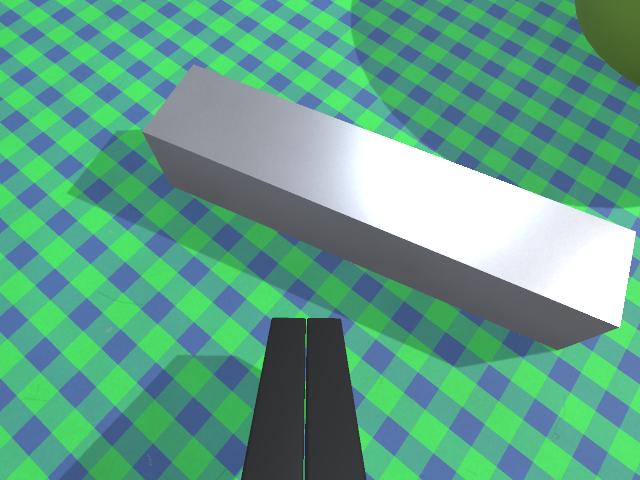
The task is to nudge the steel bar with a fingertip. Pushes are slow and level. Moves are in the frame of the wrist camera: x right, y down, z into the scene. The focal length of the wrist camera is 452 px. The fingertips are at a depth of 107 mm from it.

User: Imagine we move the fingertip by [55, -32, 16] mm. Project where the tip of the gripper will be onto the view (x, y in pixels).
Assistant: [507, 217]

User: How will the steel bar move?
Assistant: It slides, and turns counterclockwise by about 25° (seen from above).
